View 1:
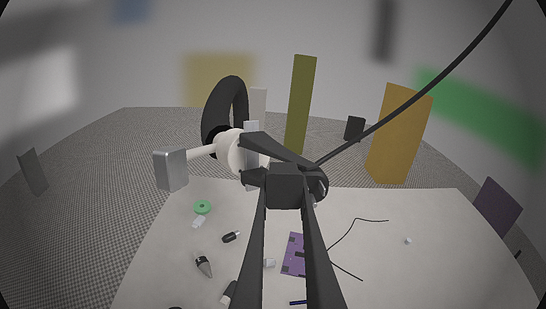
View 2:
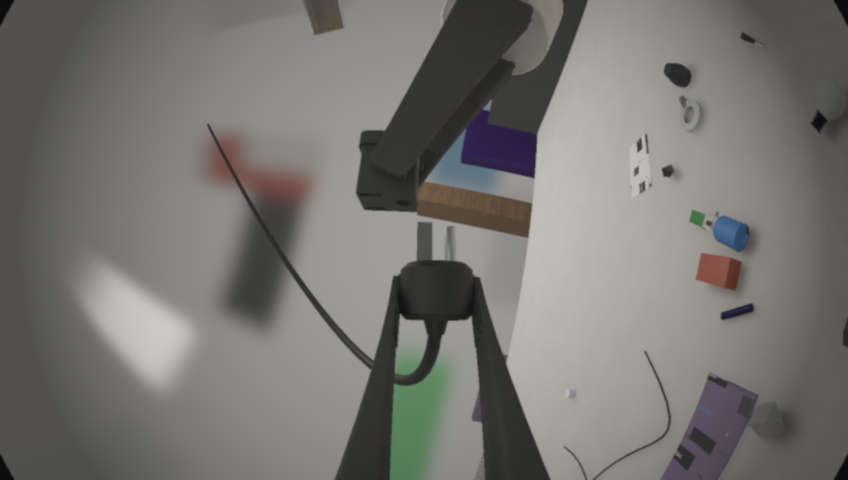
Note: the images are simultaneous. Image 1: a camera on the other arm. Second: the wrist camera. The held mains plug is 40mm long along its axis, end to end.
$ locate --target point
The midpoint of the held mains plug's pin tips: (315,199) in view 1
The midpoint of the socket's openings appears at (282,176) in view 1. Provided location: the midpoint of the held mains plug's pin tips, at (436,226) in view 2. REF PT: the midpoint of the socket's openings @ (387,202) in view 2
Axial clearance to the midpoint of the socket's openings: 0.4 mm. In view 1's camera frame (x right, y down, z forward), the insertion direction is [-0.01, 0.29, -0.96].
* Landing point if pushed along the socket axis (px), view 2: (436,226)
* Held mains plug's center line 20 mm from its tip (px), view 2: (436,272)
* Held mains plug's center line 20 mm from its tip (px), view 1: (310,187)
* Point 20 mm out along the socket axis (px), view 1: (281,166)
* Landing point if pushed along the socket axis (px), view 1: (315,199)
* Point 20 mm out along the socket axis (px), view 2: (383,257)
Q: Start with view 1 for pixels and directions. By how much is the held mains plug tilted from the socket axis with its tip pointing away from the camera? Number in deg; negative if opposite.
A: -1.6
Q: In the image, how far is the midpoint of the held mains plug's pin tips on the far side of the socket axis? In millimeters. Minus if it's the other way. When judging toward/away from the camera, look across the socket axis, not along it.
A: 25.2
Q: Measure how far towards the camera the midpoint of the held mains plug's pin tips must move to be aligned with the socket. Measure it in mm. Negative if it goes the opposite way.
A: 25.2
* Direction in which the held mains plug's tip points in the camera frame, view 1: [-0.01, 0.26, -0.97]
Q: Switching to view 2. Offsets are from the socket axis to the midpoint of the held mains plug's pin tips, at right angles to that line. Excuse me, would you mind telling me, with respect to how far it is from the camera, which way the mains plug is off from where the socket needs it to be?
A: Too far from the camera
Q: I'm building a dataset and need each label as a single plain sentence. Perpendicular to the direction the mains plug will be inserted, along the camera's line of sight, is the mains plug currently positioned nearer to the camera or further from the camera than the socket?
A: It is positioned further from the camera.
